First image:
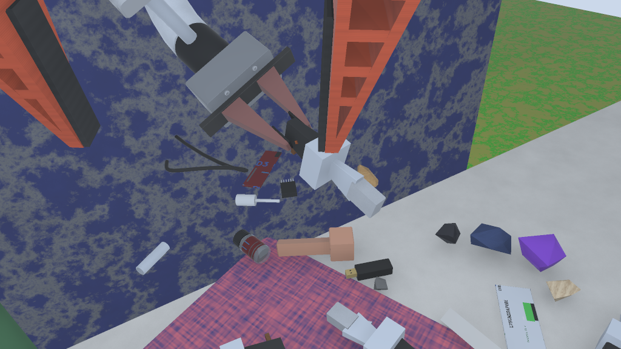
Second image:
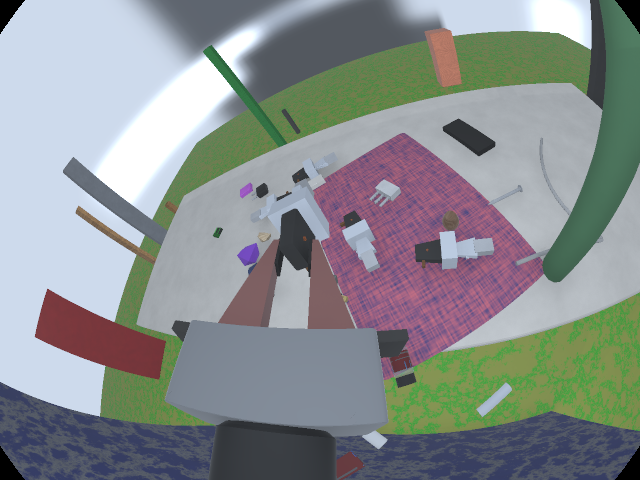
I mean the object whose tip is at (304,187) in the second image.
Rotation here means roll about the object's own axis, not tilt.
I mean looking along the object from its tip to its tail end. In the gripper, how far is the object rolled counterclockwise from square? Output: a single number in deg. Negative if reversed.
-28
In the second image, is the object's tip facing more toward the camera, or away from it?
away
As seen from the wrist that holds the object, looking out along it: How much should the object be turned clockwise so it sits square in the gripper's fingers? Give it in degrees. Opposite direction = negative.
+28
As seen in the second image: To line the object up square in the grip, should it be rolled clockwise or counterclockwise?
clockwise
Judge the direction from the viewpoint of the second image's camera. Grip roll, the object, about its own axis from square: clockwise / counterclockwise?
counterclockwise
